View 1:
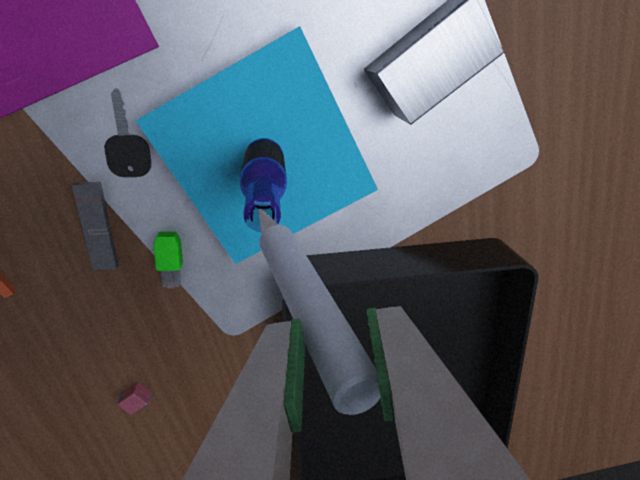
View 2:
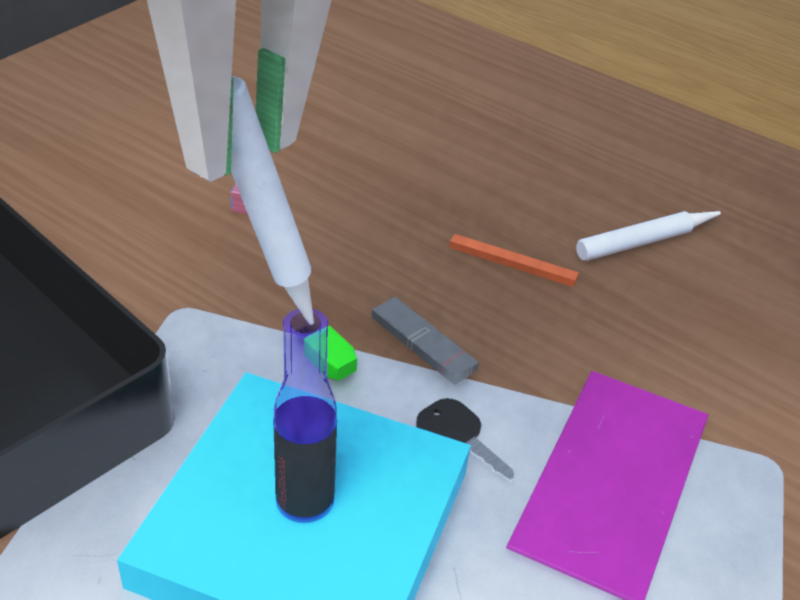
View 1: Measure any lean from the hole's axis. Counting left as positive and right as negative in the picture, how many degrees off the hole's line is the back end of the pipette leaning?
-14°
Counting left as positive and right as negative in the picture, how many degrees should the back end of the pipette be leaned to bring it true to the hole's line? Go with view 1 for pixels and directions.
14°
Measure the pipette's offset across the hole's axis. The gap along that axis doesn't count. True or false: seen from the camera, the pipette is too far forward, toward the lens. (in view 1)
True
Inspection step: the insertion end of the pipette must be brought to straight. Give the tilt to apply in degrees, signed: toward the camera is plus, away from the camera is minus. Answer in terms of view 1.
-5°
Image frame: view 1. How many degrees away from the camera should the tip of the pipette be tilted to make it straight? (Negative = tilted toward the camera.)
5°
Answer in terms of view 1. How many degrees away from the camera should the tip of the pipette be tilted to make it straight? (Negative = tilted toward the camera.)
5°
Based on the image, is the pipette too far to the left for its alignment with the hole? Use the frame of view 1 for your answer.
Yes
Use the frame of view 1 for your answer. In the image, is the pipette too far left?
Yes
